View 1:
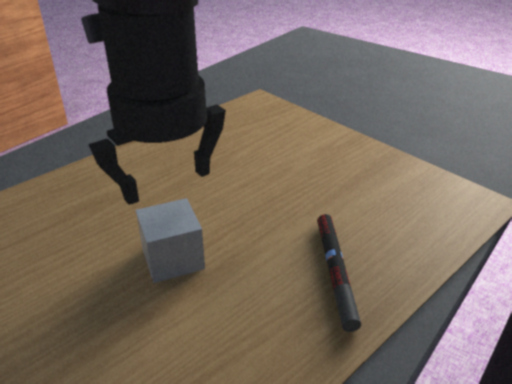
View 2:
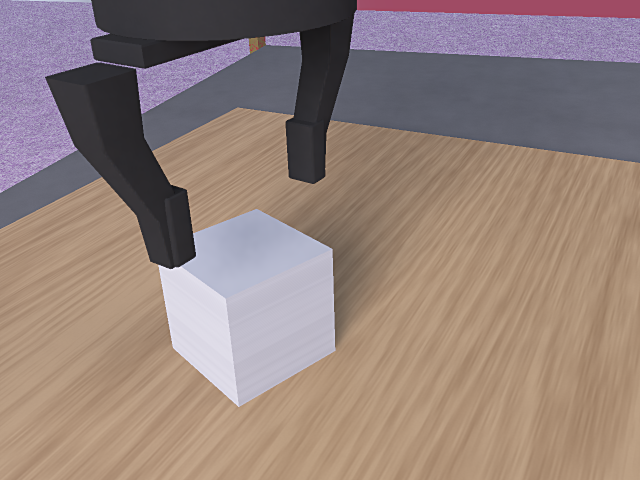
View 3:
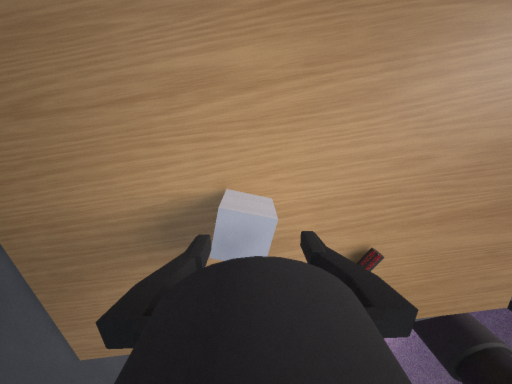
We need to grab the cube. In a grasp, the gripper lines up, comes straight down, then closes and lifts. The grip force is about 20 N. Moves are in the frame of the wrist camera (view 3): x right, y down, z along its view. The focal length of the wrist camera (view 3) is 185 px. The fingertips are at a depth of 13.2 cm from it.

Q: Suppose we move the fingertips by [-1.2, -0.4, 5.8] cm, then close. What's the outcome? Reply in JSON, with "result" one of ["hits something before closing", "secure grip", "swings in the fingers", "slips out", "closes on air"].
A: {"result": "secure grip"}

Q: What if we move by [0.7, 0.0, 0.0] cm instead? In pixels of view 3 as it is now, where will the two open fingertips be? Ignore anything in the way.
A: [221, 241] and [310, 238]

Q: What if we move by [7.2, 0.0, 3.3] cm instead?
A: [300, 231] and [371, 229]
